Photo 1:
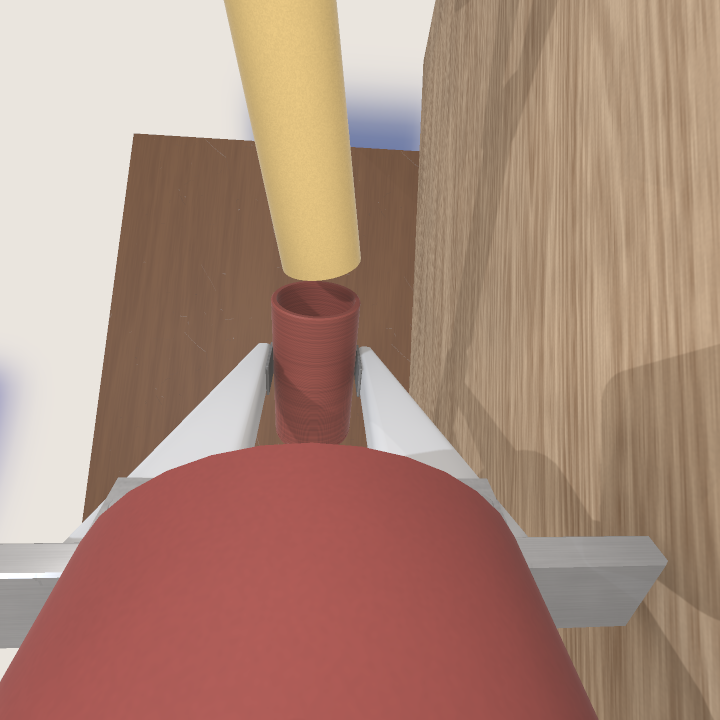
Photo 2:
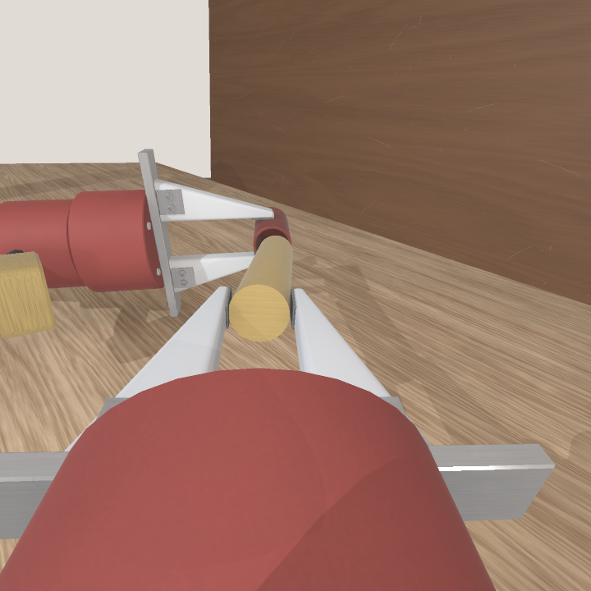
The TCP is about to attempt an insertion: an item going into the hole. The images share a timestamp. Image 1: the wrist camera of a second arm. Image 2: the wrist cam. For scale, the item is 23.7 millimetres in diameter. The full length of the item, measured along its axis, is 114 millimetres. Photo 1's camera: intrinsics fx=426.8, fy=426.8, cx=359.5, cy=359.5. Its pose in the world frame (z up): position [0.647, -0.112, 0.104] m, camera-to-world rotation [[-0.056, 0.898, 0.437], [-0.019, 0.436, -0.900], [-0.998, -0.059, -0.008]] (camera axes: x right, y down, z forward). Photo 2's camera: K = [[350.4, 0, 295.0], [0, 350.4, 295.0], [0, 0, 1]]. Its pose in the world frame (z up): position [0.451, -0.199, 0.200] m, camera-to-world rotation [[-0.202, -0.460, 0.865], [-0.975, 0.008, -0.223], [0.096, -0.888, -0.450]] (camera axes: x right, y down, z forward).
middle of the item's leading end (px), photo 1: [321, 261]
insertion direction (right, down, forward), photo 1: [-0.08, 0.83, 0.55]
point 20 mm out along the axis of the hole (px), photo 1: [318, 233]
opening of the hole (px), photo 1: [316, 298]
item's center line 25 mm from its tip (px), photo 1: [308, 174]
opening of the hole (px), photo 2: [272, 245]
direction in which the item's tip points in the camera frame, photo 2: [0.00, -0.32, 0.95]
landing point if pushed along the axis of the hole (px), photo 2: [275, 246]
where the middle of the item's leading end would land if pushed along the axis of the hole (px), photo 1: [320, 295]

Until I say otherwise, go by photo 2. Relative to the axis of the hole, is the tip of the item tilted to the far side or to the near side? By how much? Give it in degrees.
far side, 10 deg

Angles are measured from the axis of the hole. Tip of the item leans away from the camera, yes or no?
Yes

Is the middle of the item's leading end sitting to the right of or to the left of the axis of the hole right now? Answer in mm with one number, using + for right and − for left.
2.1

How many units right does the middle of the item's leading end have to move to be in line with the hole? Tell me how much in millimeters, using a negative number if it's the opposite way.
-2.1

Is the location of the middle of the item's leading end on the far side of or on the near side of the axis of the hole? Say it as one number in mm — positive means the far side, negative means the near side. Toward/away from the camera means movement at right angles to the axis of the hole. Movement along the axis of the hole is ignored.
1.4

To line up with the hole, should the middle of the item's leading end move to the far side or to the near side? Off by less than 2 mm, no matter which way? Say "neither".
neither

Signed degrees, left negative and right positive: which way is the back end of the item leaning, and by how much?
-4°

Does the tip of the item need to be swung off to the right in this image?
No.
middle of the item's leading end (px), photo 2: [275, 252]
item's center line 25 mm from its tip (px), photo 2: [273, 260]

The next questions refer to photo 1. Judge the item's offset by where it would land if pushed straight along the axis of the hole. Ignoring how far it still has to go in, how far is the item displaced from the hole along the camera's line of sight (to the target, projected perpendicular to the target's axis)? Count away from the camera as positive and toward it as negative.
+2.1 mm

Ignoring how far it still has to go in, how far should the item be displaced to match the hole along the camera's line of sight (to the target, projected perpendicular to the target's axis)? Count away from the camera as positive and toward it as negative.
-2.1 mm

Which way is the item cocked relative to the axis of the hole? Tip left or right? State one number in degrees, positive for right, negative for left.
10

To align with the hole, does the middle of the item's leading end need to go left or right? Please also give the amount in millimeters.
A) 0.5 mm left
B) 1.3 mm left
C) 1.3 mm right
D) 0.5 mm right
B

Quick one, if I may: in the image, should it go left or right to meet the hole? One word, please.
left
